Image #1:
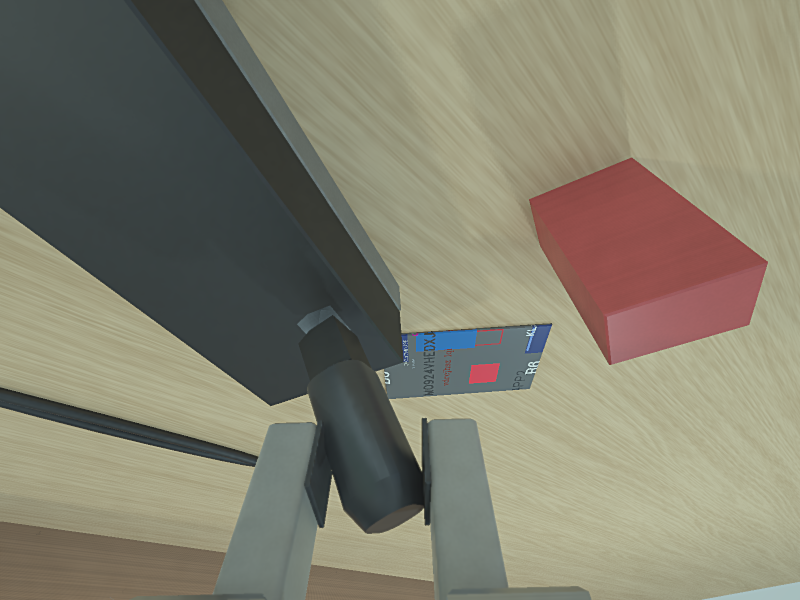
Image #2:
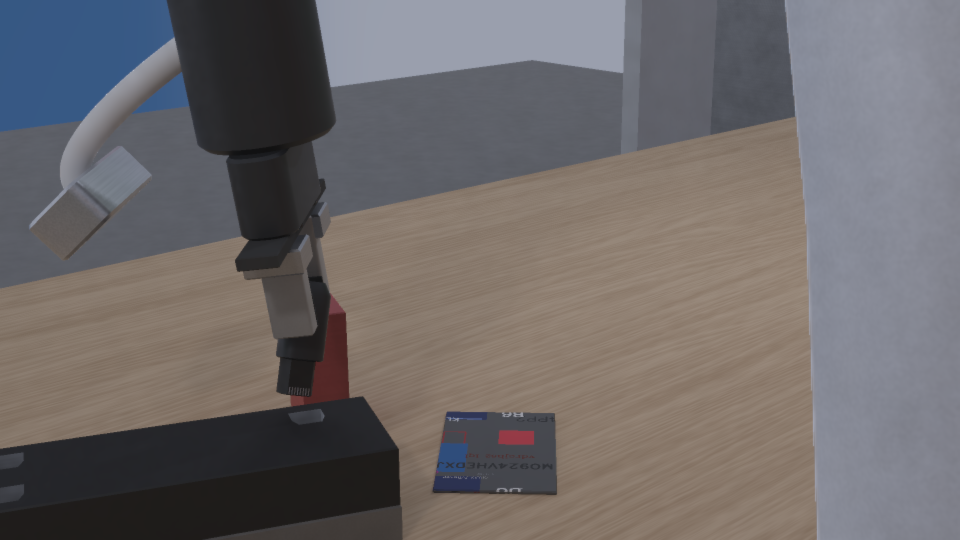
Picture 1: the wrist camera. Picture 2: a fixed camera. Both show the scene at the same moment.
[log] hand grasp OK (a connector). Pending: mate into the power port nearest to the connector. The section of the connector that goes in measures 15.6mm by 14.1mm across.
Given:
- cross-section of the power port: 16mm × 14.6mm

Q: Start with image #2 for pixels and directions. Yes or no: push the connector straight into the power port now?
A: No. Swing the connector's back end 10° left and 19° closer to the camera, pivoting on its tip. Shift the connector 5.3 mm right and 4.0 mm closer to the camera. Then slide it straight in.

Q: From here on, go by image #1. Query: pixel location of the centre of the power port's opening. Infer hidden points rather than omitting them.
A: (324, 327)

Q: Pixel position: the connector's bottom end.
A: (326, 337)

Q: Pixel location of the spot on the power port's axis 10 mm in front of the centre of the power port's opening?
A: (321, 349)

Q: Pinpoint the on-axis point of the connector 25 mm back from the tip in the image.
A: (352, 405)

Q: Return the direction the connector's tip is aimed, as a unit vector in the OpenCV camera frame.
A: [-0.41, -0.68, 0.60]

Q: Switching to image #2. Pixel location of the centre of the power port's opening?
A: (307, 417)

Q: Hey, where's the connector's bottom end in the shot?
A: (295, 394)

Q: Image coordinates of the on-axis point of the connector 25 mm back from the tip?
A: (301, 342)

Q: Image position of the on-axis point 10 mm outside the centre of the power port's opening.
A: (306, 397)

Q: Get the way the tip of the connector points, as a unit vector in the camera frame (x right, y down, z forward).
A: [-0.11, 0.99, -0.05]

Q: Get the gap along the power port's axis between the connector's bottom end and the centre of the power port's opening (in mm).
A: 10.3

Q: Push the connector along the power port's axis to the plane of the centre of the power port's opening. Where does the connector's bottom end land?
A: (296, 414)

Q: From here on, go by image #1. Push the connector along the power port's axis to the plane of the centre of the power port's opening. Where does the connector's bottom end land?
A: (329, 314)
